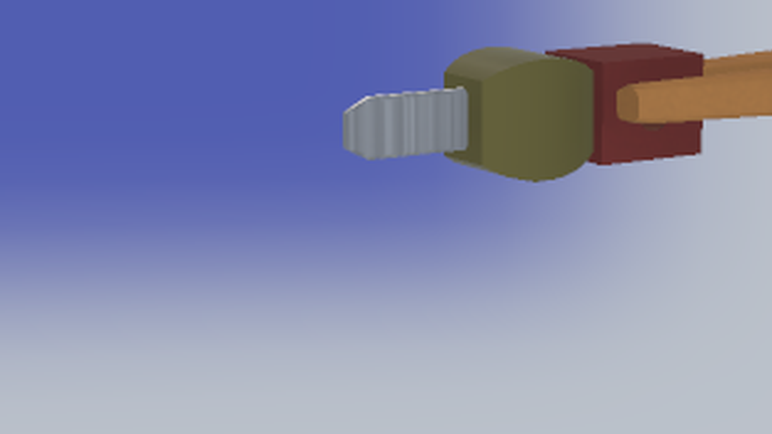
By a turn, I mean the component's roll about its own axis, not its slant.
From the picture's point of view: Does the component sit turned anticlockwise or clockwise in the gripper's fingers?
Clockwise
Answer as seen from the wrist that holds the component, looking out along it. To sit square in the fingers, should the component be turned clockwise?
Yes
